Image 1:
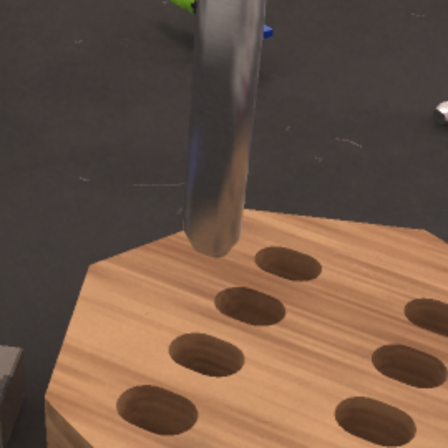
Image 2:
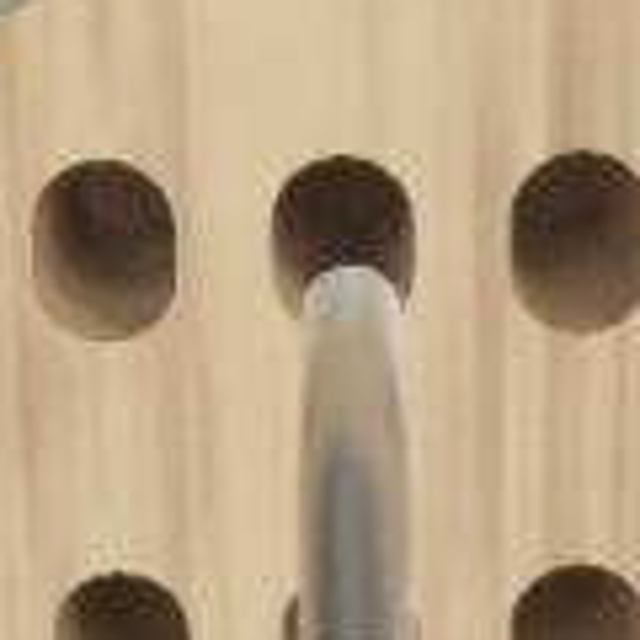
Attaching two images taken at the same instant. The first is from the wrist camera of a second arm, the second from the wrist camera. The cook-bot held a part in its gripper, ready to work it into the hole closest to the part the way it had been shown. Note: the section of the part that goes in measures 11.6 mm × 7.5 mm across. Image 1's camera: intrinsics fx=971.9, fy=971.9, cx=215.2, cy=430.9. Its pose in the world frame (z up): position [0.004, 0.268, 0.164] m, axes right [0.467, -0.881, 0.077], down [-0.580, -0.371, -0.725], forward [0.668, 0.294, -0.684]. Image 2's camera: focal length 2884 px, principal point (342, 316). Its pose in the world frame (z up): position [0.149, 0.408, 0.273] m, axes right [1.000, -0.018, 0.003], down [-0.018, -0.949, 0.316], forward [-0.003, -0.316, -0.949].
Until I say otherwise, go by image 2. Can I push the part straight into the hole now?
Yes. It's lined up and straight, so slide it straight in.
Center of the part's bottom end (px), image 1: (209, 249)
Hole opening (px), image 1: (206, 354)
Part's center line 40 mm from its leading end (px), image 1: (227, 42)
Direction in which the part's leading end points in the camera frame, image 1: [-0.08, 0.72, 0.68]
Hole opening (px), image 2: (342, 247)
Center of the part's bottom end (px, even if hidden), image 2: (351, 321)
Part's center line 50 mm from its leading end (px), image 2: (356, 583)
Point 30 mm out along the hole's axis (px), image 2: (343, 363)
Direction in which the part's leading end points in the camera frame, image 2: [0.00, -0.32, 0.95]
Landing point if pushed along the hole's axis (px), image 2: (350, 229)
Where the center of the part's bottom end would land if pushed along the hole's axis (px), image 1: (201, 350)
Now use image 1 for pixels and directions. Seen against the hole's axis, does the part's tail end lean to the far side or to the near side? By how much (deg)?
0 degrees
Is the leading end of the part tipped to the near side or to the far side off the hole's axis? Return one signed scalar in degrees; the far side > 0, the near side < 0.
0
